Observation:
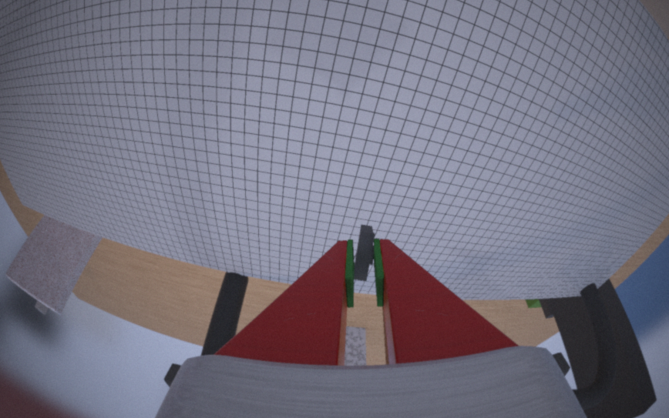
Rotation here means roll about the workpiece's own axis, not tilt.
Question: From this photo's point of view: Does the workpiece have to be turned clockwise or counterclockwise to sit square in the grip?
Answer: counterclockwise
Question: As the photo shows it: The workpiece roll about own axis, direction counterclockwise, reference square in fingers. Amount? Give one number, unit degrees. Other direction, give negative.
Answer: -11
